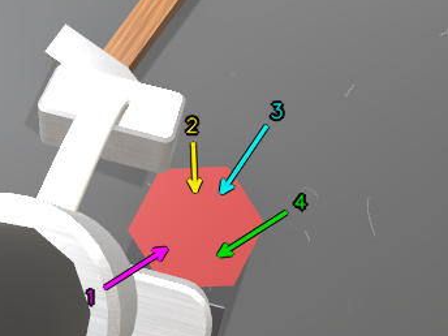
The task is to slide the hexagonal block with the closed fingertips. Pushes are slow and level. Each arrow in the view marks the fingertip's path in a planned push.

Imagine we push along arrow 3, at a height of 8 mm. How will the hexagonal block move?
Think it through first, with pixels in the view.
The push goes from (266, 126) to (222, 192).
In the view, it goes mostly down.
The center of mass is at (196, 227).
The push's line passes through the center of mass.
Pushing down, through the center of mass, slides it with almost no turn.
Answer: It slides along with almost no turn.
